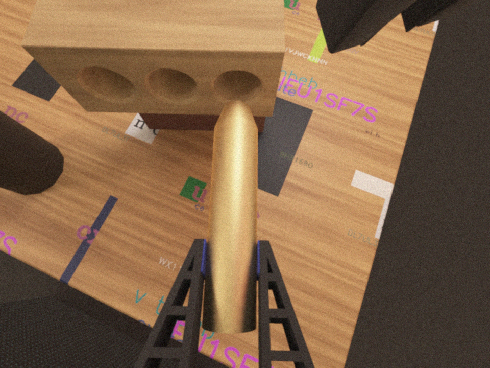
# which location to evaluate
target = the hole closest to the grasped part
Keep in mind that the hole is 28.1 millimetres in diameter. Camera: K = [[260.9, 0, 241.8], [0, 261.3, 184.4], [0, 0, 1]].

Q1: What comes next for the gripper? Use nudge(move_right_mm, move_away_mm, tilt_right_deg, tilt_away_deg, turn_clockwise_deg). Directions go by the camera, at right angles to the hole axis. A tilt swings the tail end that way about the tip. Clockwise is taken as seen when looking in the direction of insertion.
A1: nudge(0.2, 0.9, 0, 0, 0)
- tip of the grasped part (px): (236, 107)
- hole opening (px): (237, 90)
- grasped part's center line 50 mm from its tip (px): (233, 193)
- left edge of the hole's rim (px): (213, 88)
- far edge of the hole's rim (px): (237, 104)
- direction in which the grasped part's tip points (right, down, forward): [0.02, -0.95, 0.30]
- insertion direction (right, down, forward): [0.03, -0.95, 0.30]
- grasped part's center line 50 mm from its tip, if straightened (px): (233, 193)
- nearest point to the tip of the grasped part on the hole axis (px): (237, 108)
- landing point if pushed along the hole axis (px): (237, 88)
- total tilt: 0°
